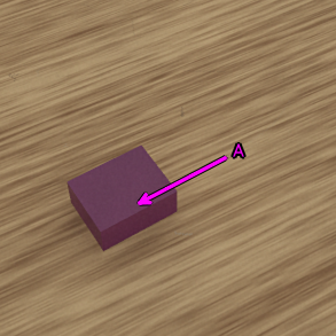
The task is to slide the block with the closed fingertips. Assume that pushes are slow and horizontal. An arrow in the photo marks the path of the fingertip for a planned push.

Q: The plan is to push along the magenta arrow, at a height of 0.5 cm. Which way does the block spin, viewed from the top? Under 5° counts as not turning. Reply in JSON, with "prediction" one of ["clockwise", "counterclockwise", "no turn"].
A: {"prediction": "clockwise"}
